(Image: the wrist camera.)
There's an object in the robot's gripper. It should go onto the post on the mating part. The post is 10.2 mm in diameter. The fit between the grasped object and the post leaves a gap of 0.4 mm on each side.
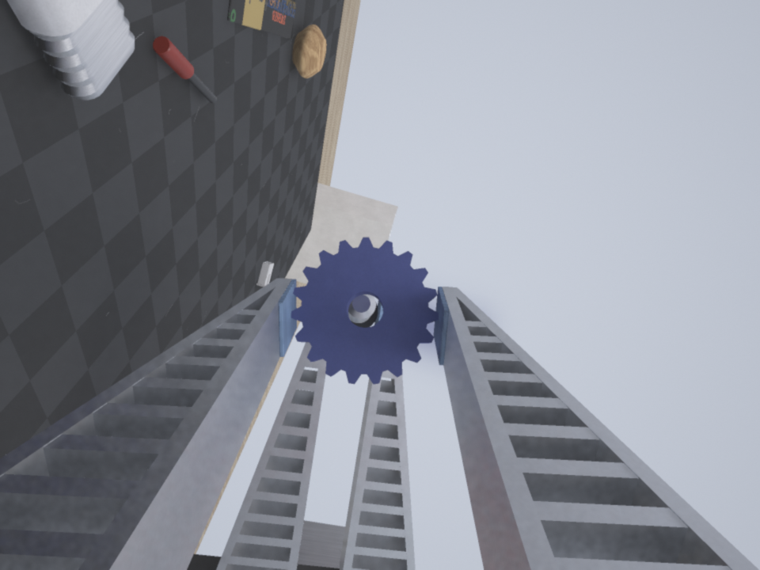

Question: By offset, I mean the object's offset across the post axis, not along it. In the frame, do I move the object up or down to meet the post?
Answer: up
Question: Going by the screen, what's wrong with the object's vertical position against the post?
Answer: It's low
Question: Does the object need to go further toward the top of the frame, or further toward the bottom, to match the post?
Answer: Further toward the top
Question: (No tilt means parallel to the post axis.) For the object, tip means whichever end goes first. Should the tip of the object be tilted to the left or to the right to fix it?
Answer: The tip should be tilted to the left.
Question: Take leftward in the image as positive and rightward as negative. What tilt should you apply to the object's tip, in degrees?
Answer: 4°
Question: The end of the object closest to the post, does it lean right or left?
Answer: It leans right.
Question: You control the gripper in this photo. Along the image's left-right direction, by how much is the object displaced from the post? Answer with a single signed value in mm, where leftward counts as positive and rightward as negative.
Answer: -0.8 mm
